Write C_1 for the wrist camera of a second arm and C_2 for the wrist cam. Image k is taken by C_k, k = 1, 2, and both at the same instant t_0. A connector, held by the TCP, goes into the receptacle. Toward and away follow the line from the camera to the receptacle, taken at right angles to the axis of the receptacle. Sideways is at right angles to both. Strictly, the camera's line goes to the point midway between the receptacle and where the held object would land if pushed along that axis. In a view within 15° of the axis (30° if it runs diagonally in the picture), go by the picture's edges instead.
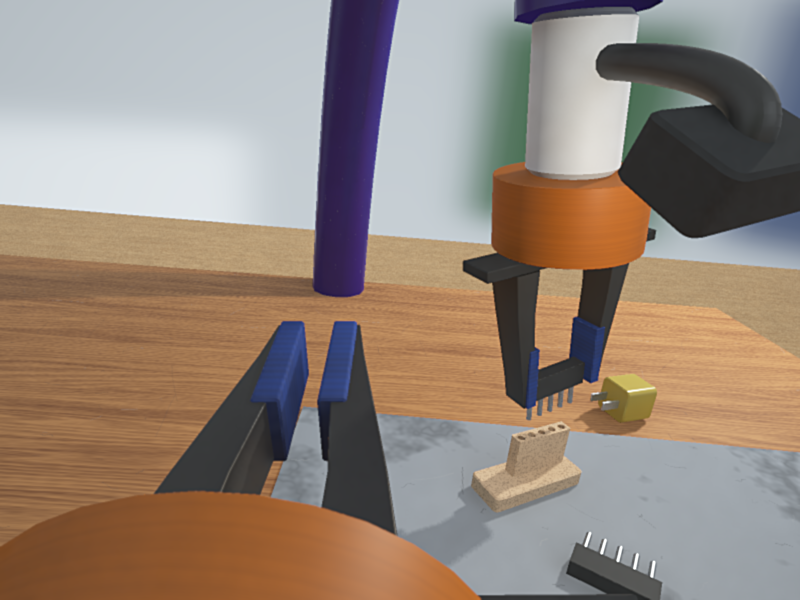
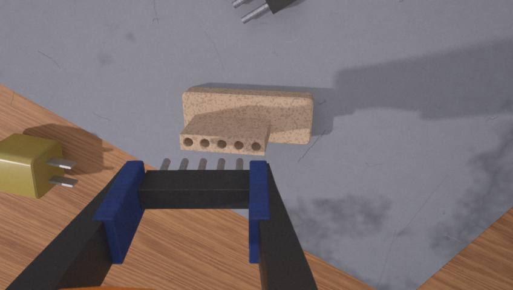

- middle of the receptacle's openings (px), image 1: (541,431)
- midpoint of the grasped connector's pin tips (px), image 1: (549,410)
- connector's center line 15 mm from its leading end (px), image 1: (551,389)
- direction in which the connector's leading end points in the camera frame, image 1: [0.05, 0.91, 0.41]
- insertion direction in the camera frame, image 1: [-0.09, 0.93, 0.35]
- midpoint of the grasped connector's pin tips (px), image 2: (203,161)
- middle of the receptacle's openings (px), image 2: (221,144)
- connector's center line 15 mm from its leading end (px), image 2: (199,179)
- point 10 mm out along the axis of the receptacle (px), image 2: (216,154)
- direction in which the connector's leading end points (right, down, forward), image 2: [-0.01, -0.46, 0.89]
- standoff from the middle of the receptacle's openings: 12 mm
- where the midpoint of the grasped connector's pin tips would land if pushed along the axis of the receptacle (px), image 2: (210,148)
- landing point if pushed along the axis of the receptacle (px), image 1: (545,427)
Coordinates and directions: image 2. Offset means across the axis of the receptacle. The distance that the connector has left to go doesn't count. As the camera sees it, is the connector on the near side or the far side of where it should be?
the far side
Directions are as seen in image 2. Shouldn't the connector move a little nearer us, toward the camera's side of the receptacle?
Yes
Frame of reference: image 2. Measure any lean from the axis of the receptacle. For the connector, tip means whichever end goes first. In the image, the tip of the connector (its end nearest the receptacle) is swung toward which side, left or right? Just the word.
left
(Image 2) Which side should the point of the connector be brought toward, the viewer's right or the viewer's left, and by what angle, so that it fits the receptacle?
The viewer's right, 8°
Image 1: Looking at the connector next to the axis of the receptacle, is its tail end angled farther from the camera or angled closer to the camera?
closer
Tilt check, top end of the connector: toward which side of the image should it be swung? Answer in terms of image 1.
Right
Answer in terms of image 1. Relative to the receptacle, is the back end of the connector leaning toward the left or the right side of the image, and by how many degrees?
Toward the left side, 6 degrees
